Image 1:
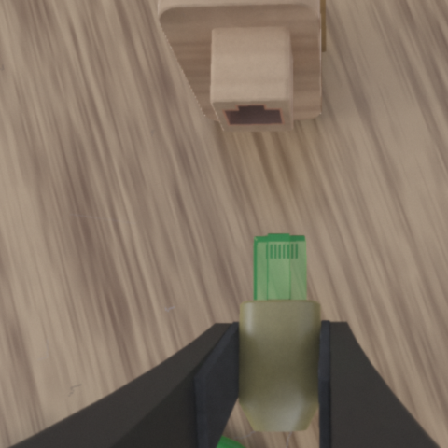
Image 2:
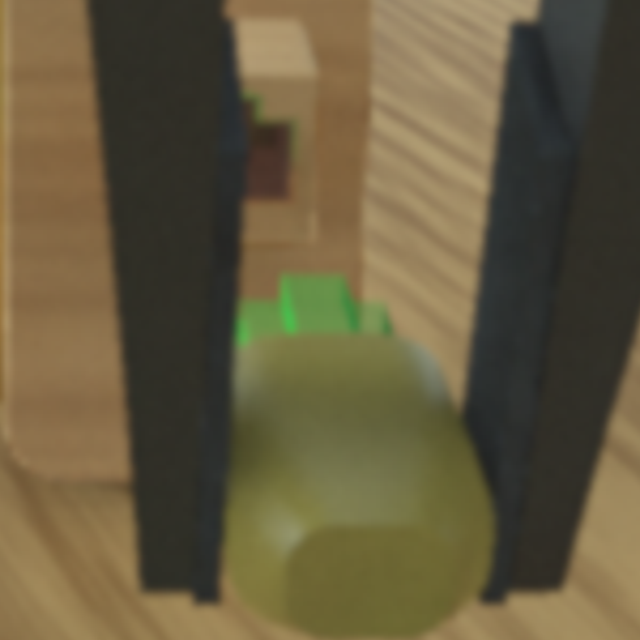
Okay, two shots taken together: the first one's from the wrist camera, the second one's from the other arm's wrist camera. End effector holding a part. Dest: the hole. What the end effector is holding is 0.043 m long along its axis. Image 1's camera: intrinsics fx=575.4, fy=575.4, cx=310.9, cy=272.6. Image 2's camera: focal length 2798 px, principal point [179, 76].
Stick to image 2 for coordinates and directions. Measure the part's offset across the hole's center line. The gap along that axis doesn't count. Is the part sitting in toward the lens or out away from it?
out
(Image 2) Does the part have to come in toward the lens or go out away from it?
in
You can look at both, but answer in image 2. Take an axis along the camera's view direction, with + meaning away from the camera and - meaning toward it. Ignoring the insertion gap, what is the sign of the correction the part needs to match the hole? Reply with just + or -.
-
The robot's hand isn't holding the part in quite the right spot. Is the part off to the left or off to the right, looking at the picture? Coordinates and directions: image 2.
It's off to the right.
